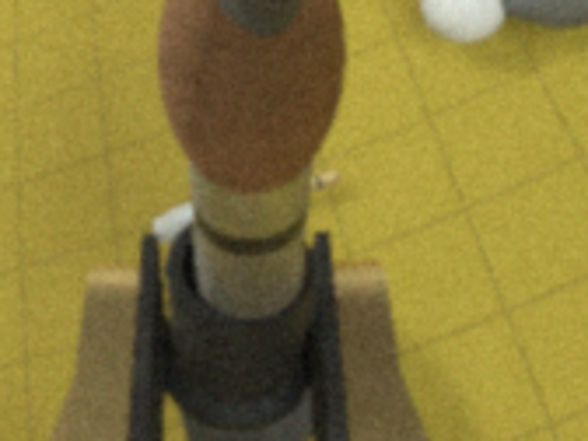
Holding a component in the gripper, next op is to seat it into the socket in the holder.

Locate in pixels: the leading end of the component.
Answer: [249, 275]
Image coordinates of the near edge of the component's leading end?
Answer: [248, 320]
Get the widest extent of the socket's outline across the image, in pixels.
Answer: 117 px
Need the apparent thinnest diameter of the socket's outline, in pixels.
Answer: 99 px
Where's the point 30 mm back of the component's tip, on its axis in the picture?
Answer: [251, 39]
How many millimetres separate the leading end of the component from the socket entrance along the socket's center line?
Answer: 0.2 mm
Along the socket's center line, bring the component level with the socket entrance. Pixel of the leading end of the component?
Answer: [249, 276]
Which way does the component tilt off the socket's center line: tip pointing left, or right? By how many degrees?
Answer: Right, 1°
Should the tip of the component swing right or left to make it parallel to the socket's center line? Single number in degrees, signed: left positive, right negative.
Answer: 1
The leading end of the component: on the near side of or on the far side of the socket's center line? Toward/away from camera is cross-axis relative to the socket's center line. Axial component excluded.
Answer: Near side
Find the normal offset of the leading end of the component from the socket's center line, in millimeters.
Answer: 1.3 mm
